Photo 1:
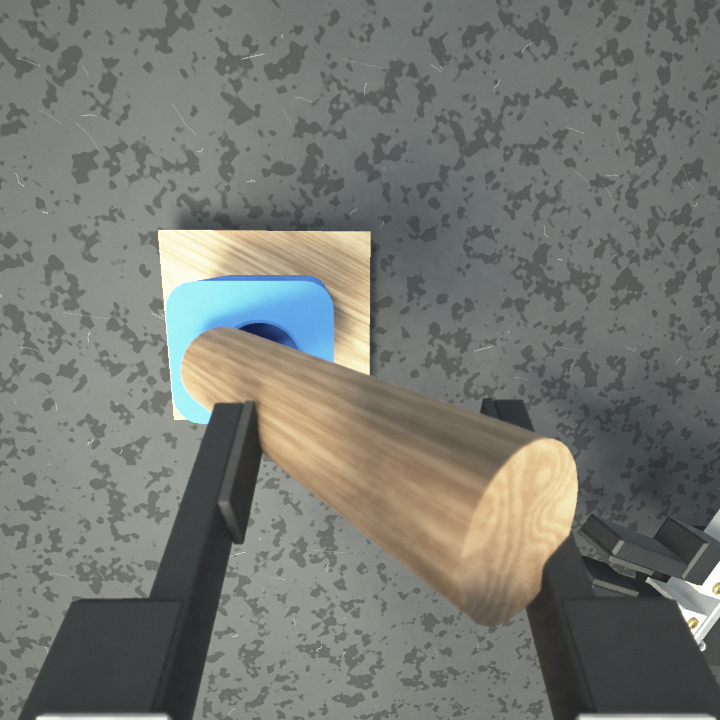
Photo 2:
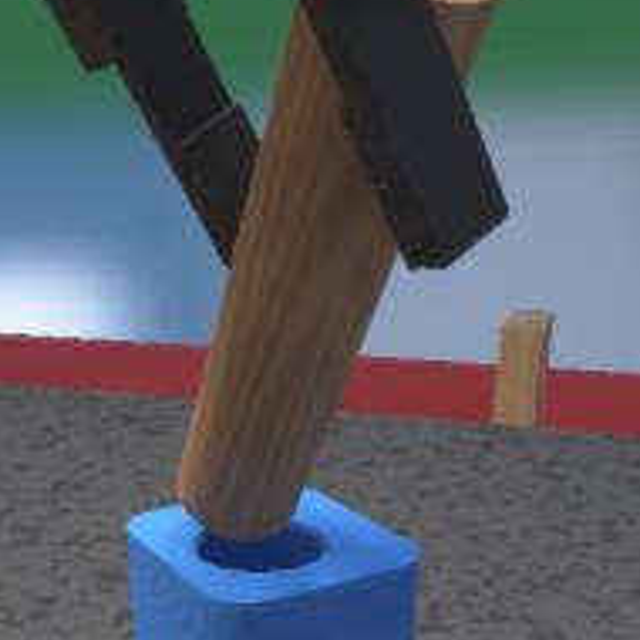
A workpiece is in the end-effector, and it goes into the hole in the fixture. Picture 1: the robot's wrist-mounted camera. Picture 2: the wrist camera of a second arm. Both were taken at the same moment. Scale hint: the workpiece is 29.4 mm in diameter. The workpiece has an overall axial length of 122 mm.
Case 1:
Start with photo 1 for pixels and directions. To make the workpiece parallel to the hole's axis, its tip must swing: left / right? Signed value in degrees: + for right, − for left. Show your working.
Tip at [222, 367]
50 mm back along its center line: [291, 404]
If it were straight, that would be at [184, 412]
The difference has a component of 101.9 px right
At about 3.9 px/mm, that's 101.9 / 3.9 = 26.1 mm
Its tail end leans asin(26.1 / 50) = 31° that way, so its tip points left
Answer: 31
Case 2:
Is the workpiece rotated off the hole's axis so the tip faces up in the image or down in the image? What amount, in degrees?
Up, 1 degree
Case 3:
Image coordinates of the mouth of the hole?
[260, 362]
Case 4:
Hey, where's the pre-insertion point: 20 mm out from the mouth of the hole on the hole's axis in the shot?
[253, 375]
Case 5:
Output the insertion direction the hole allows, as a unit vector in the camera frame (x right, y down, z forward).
[-0.10, -0.21, 0.97]
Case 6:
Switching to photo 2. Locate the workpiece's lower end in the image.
[236, 492]
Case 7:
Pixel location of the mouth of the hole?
[260, 543]
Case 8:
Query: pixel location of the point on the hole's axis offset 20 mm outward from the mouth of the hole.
[259, 462]
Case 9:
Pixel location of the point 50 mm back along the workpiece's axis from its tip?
[289, 331]
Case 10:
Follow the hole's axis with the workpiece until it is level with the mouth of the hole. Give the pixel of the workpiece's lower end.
[237, 527]
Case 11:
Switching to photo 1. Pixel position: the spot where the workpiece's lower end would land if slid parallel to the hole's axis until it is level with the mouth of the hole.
[227, 362]
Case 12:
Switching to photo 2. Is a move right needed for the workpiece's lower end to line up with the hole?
Yes
